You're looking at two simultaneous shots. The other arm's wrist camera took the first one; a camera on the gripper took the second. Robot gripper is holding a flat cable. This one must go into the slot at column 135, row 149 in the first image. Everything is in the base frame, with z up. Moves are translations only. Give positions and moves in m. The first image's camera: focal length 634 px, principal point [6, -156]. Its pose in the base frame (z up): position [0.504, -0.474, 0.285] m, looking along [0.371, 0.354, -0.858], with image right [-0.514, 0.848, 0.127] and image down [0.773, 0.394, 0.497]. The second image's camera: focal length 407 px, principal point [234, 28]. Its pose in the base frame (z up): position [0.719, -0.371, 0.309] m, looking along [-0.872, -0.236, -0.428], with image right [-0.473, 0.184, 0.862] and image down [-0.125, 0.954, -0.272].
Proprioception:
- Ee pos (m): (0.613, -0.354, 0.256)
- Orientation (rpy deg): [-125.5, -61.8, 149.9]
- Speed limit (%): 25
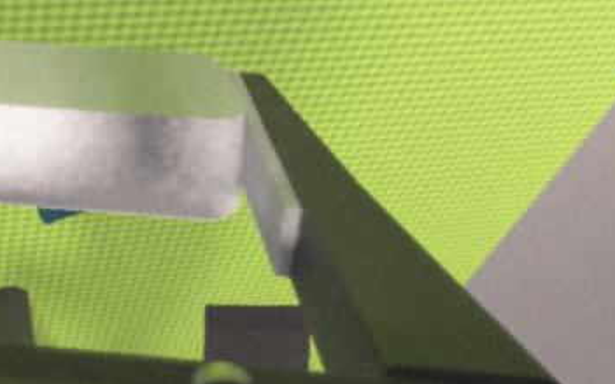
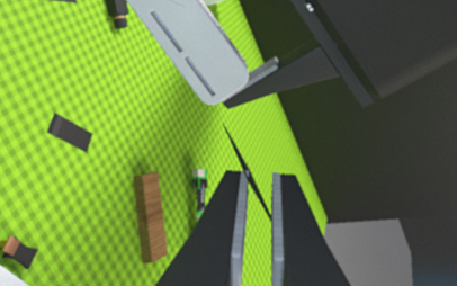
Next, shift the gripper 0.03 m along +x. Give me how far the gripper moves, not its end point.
(0.030, 0.000, 0.000)
